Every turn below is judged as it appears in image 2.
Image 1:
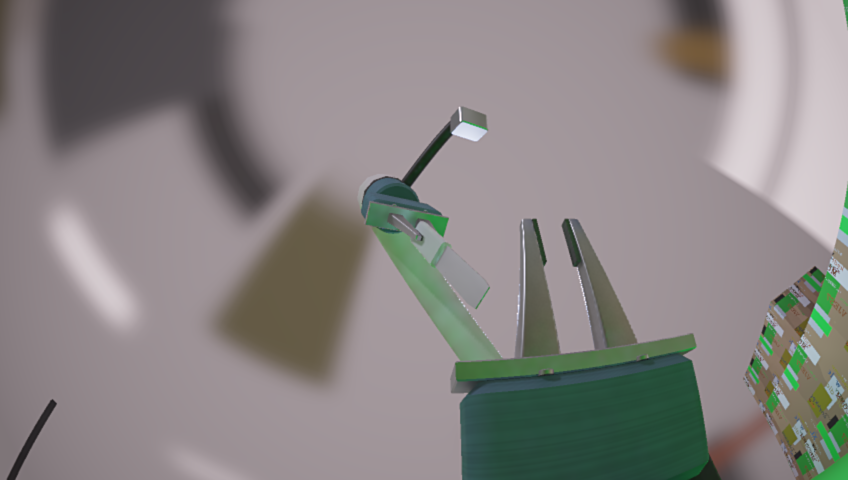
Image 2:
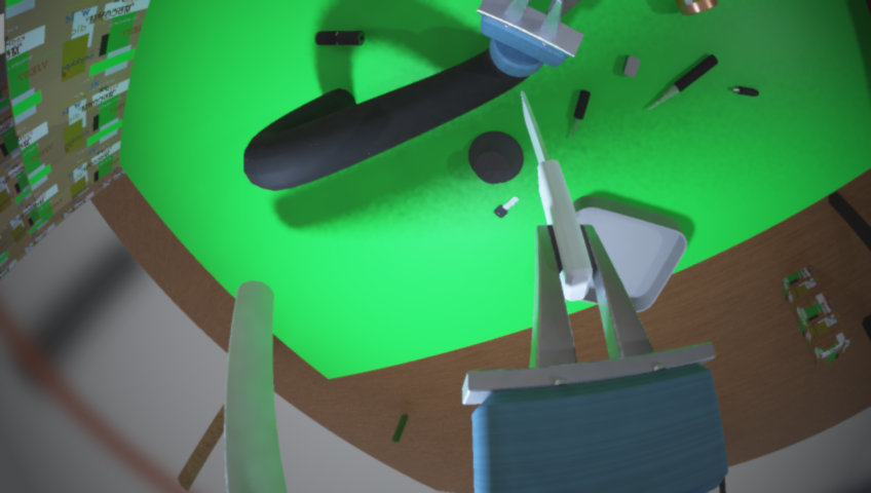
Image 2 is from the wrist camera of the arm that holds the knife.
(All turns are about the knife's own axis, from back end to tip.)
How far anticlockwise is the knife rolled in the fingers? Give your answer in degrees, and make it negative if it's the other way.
15
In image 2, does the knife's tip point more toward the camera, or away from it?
away
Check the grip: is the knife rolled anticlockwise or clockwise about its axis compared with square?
anticlockwise
